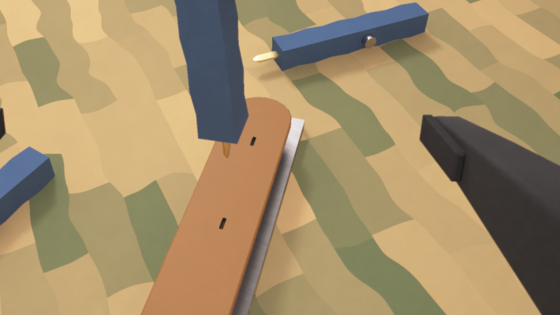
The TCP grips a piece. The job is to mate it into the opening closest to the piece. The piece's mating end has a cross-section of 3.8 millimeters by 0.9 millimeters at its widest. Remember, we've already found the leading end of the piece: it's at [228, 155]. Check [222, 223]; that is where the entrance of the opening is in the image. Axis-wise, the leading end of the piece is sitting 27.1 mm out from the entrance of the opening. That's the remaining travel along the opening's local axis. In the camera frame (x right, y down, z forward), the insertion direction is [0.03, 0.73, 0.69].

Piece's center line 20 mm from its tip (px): [219, 96]
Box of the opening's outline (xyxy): [218, 217, 226, 229]
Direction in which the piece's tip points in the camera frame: [0.11, 0.74, 0.67]
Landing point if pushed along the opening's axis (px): [230, 220]
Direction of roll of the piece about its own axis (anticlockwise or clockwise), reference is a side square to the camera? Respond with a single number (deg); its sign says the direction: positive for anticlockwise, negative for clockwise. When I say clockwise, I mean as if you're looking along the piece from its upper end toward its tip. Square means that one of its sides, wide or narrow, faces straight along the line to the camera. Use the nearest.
-23
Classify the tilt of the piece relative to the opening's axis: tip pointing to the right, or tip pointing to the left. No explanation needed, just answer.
Right
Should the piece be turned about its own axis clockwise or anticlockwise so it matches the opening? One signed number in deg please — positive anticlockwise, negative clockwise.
0
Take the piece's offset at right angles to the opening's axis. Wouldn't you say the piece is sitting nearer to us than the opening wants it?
No
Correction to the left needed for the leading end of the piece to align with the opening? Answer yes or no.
Yes
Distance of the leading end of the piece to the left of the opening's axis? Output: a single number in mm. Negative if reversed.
-2.2
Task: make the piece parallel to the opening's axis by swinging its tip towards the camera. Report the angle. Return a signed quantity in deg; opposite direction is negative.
-1
